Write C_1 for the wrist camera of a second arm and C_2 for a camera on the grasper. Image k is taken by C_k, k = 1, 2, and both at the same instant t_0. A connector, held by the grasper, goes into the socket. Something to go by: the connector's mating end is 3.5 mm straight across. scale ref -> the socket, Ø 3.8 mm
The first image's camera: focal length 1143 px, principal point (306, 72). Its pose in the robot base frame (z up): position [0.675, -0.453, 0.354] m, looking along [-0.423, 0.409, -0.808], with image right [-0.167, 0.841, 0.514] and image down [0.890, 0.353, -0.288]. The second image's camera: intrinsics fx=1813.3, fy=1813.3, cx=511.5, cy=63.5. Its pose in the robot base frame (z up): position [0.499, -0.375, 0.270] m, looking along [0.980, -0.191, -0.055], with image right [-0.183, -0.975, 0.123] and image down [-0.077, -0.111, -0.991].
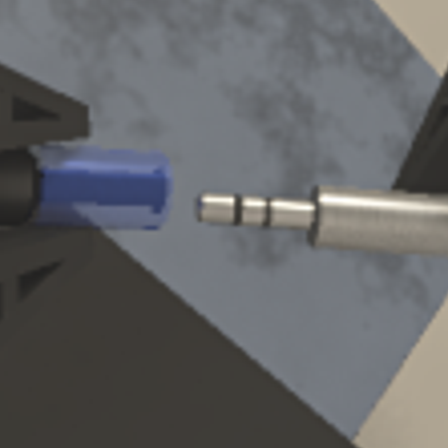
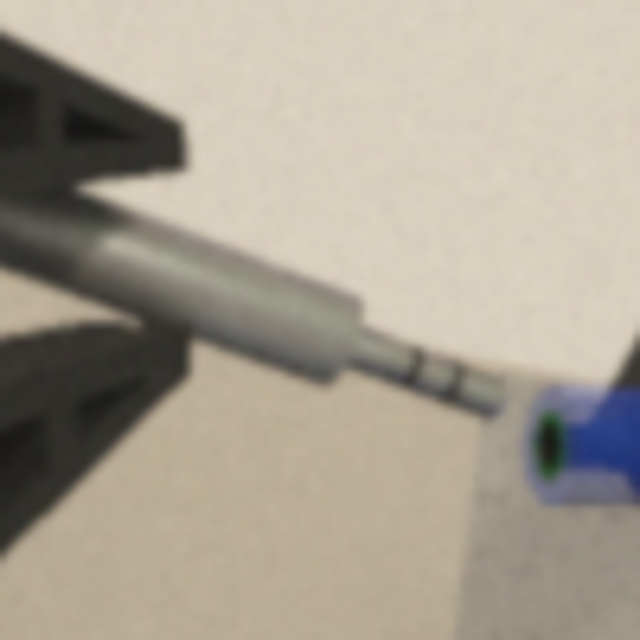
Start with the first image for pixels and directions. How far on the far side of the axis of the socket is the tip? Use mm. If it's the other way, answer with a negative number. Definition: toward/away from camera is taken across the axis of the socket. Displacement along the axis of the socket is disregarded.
-3.2

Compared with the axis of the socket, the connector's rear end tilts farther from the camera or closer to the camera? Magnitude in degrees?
17° closer

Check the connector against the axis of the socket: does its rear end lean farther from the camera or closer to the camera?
Closer

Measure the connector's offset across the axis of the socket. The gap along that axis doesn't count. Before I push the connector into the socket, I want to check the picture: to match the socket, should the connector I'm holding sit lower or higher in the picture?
higher

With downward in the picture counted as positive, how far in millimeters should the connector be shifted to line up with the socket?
-1.7 mm
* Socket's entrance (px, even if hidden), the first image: (157, 190)
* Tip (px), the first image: (196, 206)
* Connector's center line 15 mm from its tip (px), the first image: (321, 216)
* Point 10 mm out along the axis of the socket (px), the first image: (234, 193)
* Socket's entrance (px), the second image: (550, 445)
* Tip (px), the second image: (500, 401)
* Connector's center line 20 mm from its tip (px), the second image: (268, 314)
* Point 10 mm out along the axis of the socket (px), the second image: (433, 443)
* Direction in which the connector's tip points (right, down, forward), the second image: [0.85, 0.39, 0.35]
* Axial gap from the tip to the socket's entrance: 3.6 mm
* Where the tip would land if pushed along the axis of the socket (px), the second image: (541, 402)
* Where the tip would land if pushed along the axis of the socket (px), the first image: (167, 205)

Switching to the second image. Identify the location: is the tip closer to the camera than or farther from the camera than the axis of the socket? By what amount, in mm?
1.6 mm farther
